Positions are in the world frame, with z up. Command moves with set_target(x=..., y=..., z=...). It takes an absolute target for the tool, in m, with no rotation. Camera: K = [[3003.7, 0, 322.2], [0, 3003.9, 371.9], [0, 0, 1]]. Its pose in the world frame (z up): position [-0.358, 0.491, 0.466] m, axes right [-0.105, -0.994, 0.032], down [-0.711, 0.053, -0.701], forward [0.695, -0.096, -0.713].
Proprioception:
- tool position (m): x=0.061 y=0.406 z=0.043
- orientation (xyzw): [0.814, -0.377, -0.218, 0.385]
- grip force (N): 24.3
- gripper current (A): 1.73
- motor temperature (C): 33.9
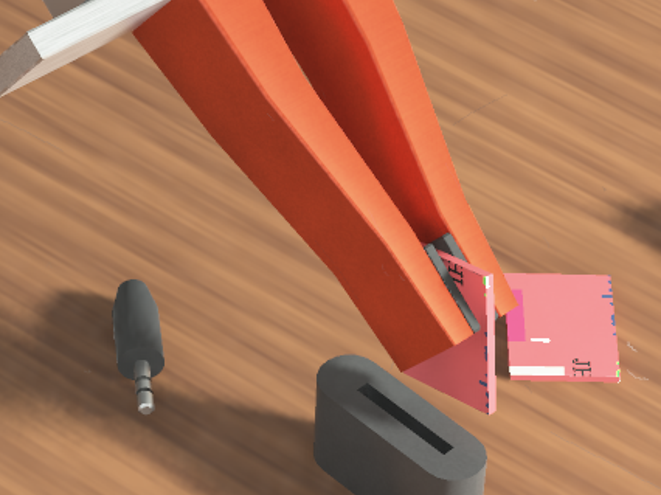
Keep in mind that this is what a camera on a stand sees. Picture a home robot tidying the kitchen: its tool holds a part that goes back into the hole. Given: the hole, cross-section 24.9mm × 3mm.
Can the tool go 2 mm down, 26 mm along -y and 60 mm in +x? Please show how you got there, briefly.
Now at x=0.061 y=0.406 z=0.043
Move by x=0.060 y=-0.026 z=-0.002
x: 0.061 + 0.060 = 0.121
y: 0.406 - 0.026 = 0.380
z: 0.043 - 0.002 = 0.041
Answer: set_target(x=0.121, y=0.380, z=0.041)
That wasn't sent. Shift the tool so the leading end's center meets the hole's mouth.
set_target(x=0.061, y=0.415, z=0.036)
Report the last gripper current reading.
1.73 A
